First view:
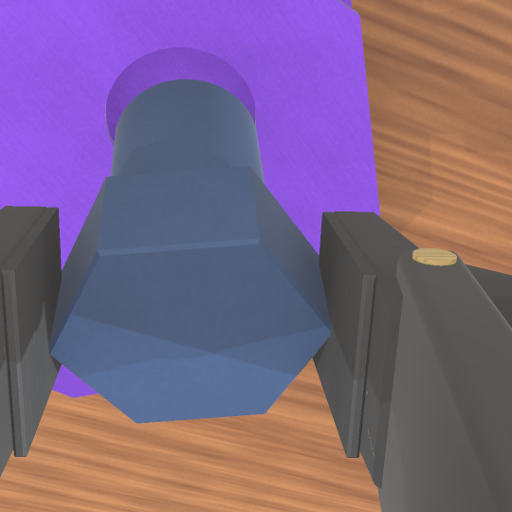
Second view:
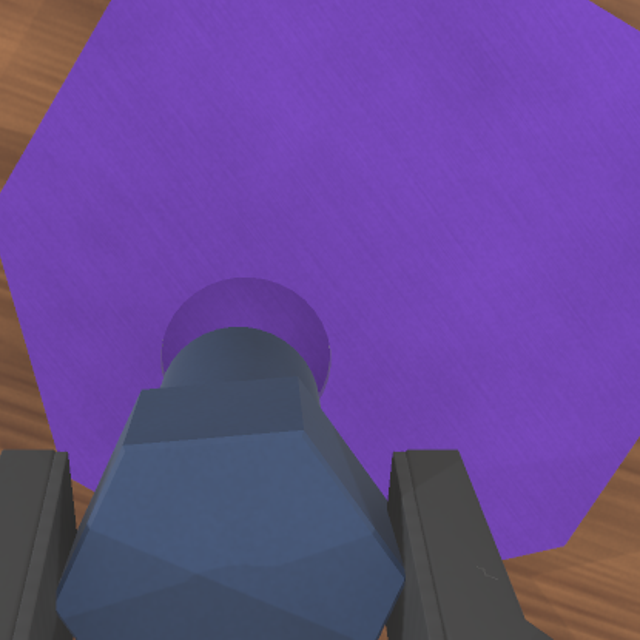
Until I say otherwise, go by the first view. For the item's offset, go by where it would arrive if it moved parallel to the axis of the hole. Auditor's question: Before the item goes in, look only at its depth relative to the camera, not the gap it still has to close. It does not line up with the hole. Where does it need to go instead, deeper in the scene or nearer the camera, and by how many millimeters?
Deeper in the scene, 2.1 mm

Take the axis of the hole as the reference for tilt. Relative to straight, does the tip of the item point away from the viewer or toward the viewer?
toward

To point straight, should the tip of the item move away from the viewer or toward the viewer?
away

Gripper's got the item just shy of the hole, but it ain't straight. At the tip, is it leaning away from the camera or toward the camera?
Toward

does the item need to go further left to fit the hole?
yes

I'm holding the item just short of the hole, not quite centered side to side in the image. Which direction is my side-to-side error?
Rightward.
